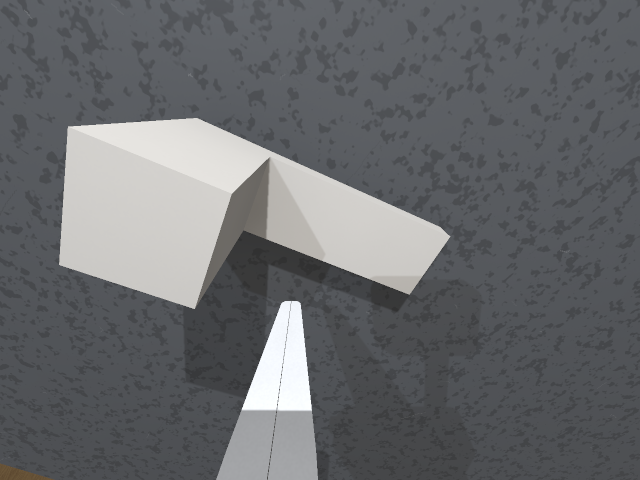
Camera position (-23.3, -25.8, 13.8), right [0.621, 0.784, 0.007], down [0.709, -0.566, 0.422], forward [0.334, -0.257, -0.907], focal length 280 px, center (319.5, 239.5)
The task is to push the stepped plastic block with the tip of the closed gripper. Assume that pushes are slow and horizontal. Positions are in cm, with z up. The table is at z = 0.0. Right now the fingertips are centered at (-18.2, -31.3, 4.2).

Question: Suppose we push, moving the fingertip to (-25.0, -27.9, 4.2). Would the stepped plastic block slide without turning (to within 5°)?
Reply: No

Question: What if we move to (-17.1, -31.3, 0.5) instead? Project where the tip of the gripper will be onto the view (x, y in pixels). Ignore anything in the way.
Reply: (310, 274)
